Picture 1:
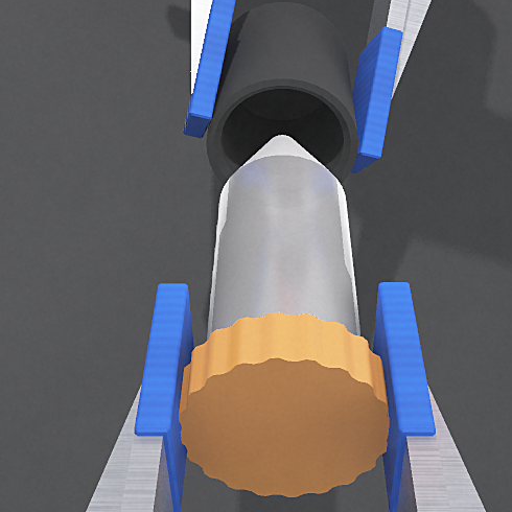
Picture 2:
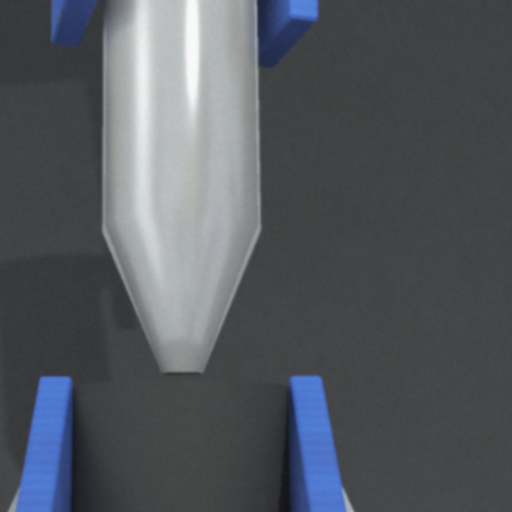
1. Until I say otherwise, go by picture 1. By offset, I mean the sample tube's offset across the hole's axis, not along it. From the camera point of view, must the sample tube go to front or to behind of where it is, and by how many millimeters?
To behind, 1 mm

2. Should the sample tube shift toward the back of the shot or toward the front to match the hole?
Toward the back
